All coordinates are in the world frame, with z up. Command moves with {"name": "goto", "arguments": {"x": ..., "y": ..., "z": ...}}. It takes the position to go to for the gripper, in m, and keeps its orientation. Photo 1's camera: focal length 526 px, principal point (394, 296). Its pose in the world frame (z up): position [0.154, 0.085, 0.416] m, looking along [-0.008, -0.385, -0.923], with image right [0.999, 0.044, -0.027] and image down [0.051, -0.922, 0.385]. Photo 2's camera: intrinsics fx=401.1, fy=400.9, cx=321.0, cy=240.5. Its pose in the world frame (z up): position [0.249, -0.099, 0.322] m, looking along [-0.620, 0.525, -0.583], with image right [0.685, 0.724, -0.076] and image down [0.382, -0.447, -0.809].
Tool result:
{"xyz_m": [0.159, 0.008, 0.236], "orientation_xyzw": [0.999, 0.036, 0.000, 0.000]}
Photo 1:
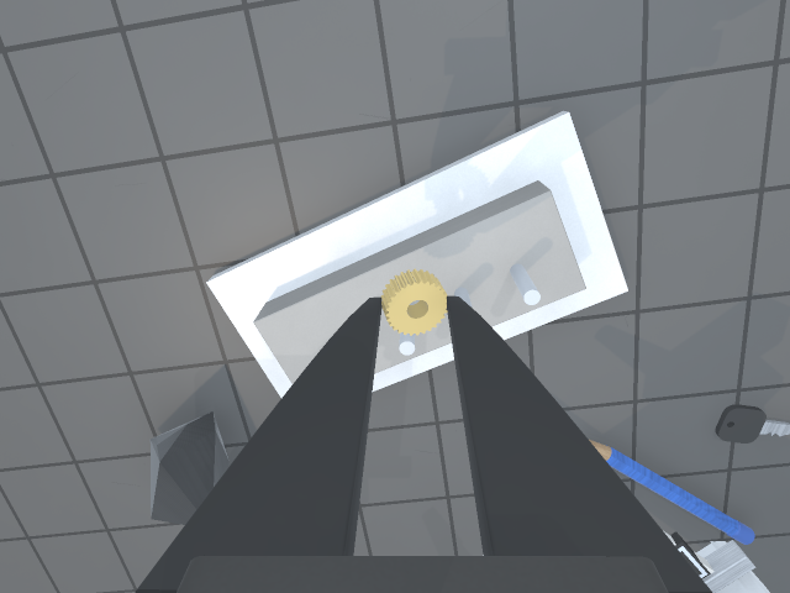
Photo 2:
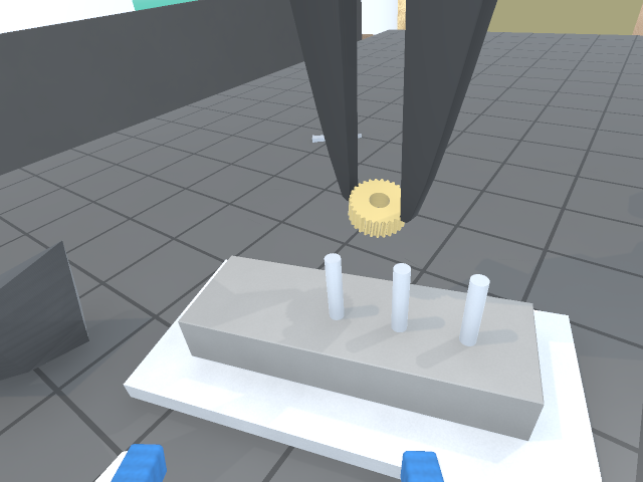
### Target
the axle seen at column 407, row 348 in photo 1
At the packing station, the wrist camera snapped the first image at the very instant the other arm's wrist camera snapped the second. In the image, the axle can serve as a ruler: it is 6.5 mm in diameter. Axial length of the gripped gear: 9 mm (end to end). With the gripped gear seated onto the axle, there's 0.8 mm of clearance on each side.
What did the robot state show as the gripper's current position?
[0.159, 0.008, 0.236]

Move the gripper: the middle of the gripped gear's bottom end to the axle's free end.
{"name": "goto", "arguments": {"x": 0.159, "y": -0.018, "z": 0.229}}
